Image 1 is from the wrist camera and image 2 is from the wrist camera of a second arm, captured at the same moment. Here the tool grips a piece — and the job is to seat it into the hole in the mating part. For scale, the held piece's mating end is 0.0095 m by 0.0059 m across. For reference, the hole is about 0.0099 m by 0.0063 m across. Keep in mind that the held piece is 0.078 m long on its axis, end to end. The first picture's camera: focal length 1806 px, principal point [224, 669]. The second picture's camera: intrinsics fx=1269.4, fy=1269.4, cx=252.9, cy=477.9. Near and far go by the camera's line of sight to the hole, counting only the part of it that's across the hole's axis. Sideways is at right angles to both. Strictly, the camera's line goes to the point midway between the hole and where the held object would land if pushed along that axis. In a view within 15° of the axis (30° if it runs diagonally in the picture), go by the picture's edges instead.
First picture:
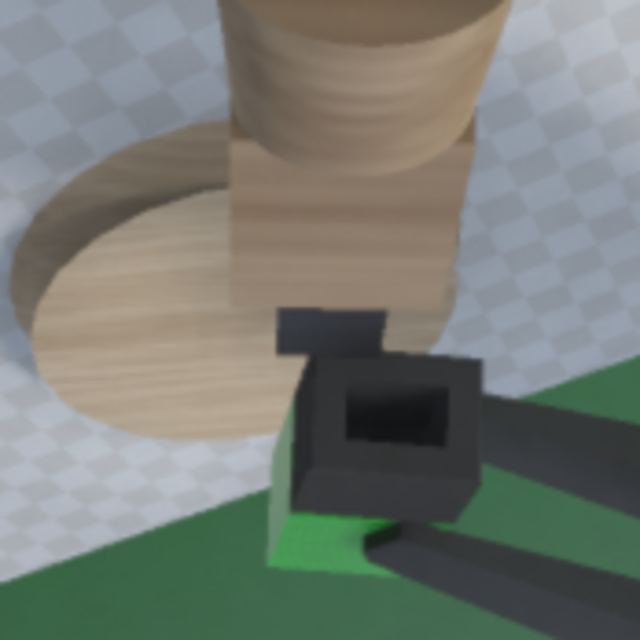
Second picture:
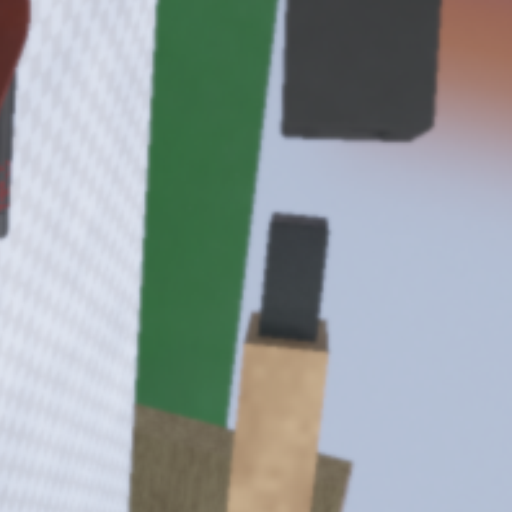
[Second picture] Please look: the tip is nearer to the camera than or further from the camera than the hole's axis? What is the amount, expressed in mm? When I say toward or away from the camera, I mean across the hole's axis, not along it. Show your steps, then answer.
The second picture: tip at [299, 219], hole at [352, 135]
The first picture: tip at [327, 329], hole at [397, 413]
Let g be the gap along the axis, d the offset away from the second picture's camera, and s the offset to the right in the second picture
s ≈ -4.7 mm
In the second picture it looks 8.3 mm out along the axis: 1.0 g + 0.07 d = 8.3
In the first picture it looks -9.2 mm across the axis (right is positive): -0.9 d + 0.44 s = -9.2
Solving: g = 7.7 mm, d = 7.9 mm
Final answer: Further, 7.9 mm
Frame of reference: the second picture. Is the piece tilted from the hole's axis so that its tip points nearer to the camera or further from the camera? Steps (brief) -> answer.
If it were straight, the piece would be seen about 90° from end-on
It's seen about 96° from end-on
Its tail end leans 96 - 90 = 6° further from the camera, so its tip points nearer to the camera
Final answer: Nearer
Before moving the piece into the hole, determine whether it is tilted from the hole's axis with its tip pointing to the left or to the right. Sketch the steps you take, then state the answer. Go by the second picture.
Tip at [299, 219]
20 mm back along its center line: [279, 411]
If it were straight, that would be at [292, 416]
The difference has a component of 13.7 px to the left
At about 9.57 px/mm, that's 13.7 / 9.57 = 1.4 mm
Its tail end leans asin(1.4 / 20) = 4° that way, so its tip points to the right
Final answer: Right
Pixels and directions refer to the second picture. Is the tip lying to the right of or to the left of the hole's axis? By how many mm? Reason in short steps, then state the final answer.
Tip at [299, 219], hole at [352, 135]
Gap along the axis ≈ 7.8 mm
Pushed straight in, it lands at [303, 139]
Its miss has a component of 48.7 px to the left
Scale that way ≈ 10.41 px/mm
Offset = 48.7 / 10.41 = 4.7 mm
Final answer: Left, 4.7 mm
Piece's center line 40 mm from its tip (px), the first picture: [357, 55]
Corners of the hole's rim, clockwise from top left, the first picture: [347, 378], [448, 386], [447, 448], [345, 439]
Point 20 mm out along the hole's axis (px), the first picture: [442, 325]
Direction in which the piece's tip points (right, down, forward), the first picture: [0.00, 0.31, 0.95]
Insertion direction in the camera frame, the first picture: [-0.10, 0.24, 0.97]
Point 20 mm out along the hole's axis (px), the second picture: [342, 349]
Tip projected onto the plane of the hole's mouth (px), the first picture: [315, 363]
